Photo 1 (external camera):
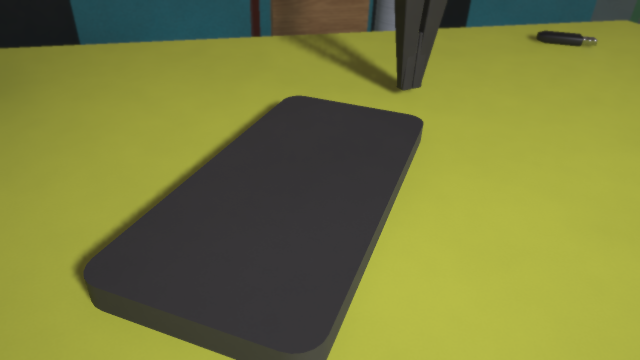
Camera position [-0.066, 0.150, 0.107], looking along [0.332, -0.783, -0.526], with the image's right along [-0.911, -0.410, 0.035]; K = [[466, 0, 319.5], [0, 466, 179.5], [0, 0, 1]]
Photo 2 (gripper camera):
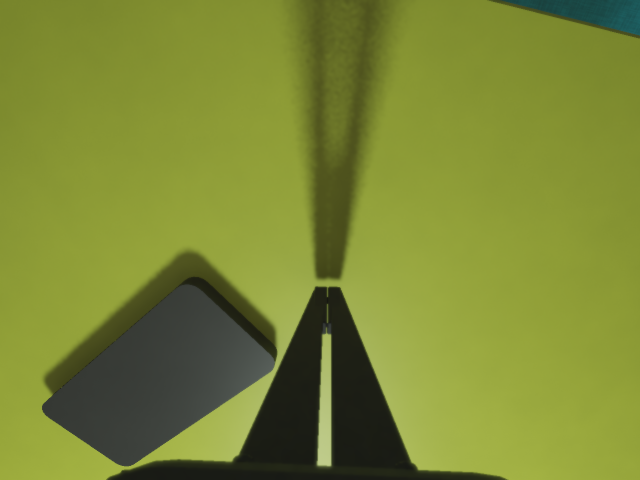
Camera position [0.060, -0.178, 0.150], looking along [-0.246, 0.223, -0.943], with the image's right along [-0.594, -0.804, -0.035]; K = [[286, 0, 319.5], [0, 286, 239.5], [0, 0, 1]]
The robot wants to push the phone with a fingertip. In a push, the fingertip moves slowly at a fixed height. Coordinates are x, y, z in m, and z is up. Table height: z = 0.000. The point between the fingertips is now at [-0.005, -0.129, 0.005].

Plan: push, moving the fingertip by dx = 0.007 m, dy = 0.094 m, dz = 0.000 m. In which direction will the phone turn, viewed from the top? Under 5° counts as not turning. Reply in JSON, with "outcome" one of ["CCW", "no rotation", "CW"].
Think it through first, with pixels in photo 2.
The push goes from [327, 291] to [202, 357].
In photo 2, it goes mostly left.
The center of mass is at [156, 382].
The push's line passes through the center of mass.
Pushing left, through the center of mass, slides it with almost no turn.
Answer: {"outcome": "no rotation"}

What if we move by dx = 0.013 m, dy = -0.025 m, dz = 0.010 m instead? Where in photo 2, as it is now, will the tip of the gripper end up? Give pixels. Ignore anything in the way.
[352, 259]
